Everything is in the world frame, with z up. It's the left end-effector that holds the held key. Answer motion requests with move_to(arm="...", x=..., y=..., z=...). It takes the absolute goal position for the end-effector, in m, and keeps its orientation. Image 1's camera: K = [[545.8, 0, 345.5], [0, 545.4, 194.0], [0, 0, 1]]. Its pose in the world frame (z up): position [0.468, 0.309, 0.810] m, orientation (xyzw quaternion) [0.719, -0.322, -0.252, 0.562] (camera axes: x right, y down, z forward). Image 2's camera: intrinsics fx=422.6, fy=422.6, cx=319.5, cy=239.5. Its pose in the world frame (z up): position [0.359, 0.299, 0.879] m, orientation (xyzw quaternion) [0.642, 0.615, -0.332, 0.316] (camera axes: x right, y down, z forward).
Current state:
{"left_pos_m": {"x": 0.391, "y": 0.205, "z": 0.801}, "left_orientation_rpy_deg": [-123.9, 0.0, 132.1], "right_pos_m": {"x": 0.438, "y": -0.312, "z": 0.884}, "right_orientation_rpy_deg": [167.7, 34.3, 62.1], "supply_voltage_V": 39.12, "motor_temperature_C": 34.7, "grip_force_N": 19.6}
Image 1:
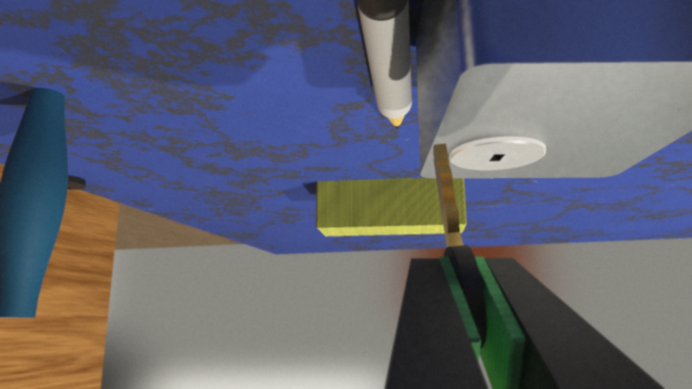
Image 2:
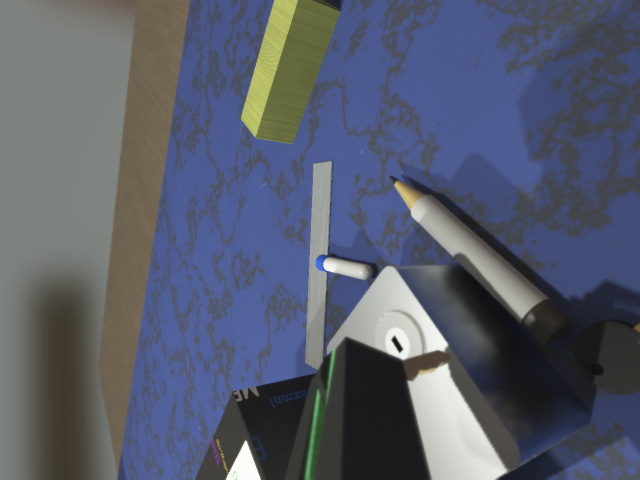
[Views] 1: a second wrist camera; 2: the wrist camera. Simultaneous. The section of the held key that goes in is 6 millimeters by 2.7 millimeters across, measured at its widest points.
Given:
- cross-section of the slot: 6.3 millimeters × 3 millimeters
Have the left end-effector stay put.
move_to(arm="left", x=0.391, y=0.205, z=0.801)
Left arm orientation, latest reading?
[-123.9, 0.0, 132.1]
